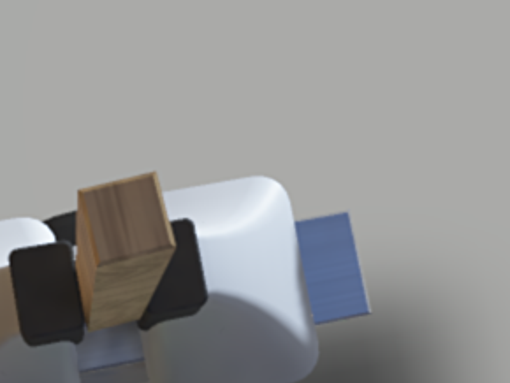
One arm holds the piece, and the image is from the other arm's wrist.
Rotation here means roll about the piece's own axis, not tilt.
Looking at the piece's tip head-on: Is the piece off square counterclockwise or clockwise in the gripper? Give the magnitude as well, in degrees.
Counterclockwise, 4 degrees
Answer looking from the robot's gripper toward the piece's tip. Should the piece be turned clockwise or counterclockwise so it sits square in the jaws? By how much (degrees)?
Counterclockwise, 4 degrees
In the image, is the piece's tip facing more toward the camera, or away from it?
Toward
